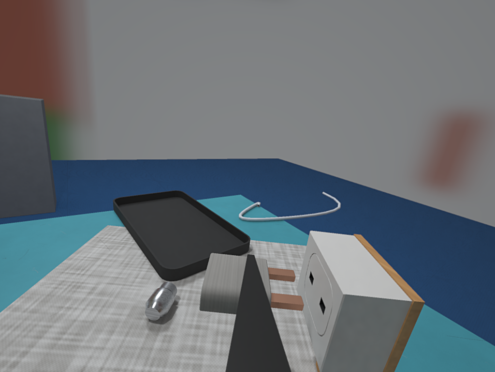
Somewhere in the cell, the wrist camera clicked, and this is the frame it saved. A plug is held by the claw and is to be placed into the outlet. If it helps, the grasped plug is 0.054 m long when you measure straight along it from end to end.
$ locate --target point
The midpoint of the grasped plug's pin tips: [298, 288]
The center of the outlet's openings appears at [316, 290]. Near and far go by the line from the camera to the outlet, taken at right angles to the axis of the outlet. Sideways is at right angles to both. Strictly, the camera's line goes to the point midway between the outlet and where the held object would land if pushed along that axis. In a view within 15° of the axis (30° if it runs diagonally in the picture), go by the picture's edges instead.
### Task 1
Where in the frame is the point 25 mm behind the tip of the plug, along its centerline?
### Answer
[255, 284]
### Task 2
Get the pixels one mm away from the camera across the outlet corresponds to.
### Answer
0.6
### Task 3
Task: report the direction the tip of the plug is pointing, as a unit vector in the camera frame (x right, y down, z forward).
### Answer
[0.99, 0.12, 0.04]
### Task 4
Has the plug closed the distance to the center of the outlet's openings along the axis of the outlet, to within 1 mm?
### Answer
no
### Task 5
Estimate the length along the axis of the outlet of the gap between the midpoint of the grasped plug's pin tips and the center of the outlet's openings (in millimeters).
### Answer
10.9
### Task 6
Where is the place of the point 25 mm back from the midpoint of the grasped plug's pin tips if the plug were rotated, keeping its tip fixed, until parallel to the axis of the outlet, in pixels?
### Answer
[255, 284]
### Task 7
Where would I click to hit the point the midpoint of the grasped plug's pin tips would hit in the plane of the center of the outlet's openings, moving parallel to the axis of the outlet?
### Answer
[316, 290]
